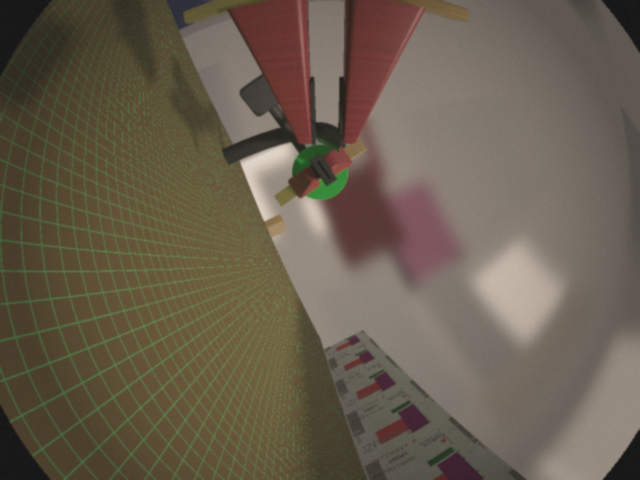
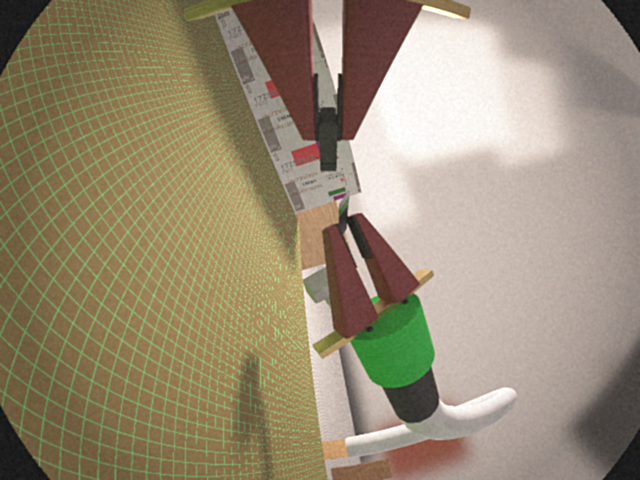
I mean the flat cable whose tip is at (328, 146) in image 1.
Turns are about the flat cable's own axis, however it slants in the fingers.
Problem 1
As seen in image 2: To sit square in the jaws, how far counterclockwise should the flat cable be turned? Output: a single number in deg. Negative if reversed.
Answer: -29
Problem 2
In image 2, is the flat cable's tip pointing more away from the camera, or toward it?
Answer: toward
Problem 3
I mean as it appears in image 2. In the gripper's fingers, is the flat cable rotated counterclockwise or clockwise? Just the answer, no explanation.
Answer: counterclockwise
